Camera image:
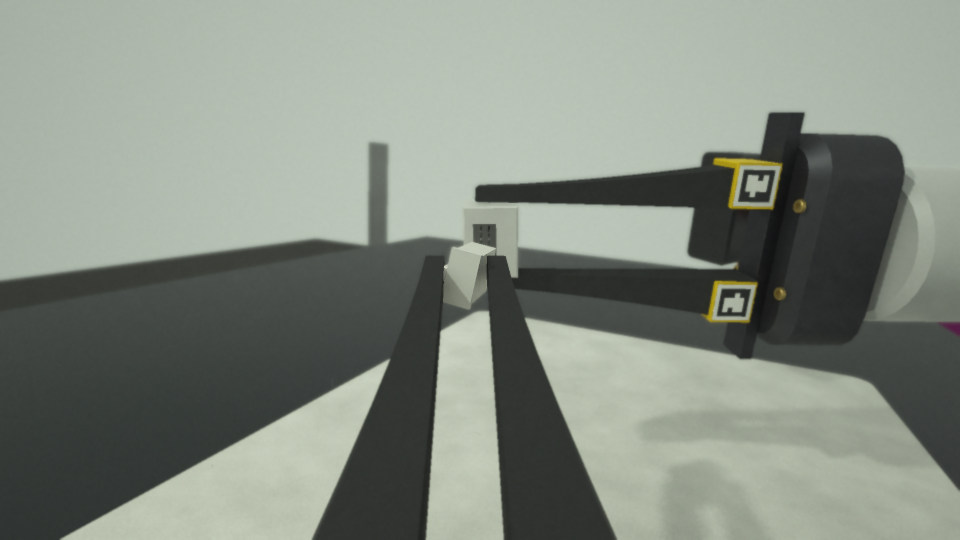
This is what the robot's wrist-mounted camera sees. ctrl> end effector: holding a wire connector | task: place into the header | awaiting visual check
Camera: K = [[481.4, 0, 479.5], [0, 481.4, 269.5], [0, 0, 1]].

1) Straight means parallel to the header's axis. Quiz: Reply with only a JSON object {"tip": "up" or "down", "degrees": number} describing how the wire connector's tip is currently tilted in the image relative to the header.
{"tip": "down", "degrees": 8}
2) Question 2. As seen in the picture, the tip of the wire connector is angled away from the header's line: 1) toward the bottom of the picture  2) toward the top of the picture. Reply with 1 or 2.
1
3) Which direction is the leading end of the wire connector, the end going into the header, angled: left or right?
right
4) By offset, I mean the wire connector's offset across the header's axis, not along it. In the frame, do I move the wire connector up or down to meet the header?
up
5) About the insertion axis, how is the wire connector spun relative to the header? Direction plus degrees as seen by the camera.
CW 13°
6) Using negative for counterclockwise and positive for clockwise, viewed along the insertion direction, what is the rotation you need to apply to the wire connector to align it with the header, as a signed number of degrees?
-13°
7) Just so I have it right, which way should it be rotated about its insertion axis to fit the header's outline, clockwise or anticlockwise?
Anticlockwise
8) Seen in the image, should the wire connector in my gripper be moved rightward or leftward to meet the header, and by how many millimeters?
Rightward, 1 mm
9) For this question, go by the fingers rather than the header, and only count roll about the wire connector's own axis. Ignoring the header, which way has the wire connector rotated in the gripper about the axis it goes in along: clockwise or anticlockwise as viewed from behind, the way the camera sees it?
clockwise
